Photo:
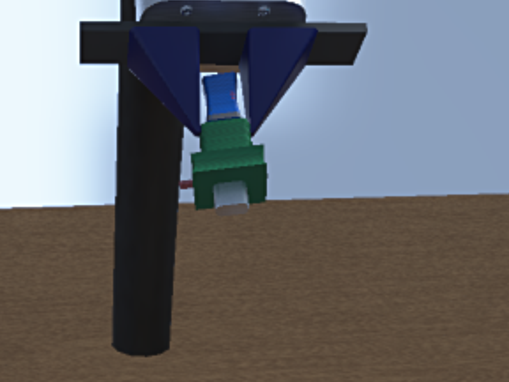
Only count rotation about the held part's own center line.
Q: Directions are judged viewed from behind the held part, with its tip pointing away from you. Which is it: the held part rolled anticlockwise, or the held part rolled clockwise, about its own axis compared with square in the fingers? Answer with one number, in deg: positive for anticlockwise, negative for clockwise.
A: -10
